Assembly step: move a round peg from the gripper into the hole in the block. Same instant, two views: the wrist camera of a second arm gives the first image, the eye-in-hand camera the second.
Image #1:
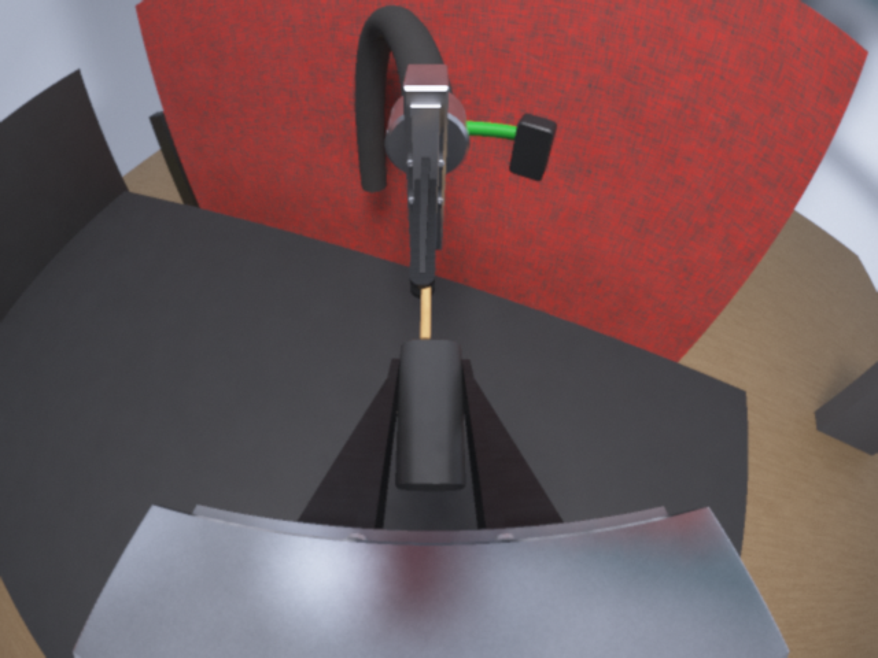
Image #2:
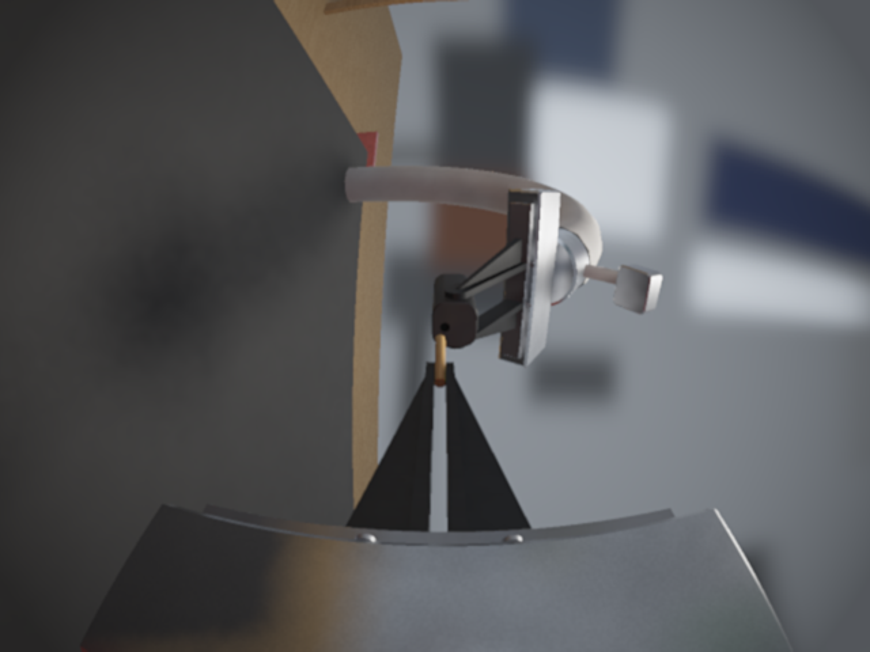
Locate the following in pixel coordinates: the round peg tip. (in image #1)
(425, 339)
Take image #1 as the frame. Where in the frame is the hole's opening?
(428, 357)
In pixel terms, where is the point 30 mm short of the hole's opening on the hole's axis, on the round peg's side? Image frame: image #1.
(428, 306)
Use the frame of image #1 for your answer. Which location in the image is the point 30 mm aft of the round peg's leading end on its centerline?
(426, 291)
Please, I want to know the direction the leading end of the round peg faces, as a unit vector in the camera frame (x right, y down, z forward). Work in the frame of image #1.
[0.01, 0.86, -0.51]
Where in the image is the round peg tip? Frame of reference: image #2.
(440, 338)
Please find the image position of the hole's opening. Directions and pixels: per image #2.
(444, 327)
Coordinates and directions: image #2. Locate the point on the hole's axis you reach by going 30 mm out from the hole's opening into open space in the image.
(445, 351)
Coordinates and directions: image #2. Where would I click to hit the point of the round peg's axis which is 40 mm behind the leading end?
(440, 377)
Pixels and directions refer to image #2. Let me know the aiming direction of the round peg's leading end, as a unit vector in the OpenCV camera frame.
[0.01, -0.40, 0.92]
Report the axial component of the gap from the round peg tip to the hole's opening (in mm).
11.9 mm
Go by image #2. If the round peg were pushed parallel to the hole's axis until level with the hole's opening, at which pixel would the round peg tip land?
(440, 329)
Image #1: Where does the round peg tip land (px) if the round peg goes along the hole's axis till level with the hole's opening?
(425, 360)
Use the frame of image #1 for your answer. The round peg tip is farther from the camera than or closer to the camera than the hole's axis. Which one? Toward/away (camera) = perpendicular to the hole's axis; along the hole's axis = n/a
Farther
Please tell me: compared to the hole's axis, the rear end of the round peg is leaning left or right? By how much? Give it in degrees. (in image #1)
0°
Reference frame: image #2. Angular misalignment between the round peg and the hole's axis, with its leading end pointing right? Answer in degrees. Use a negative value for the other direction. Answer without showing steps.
0
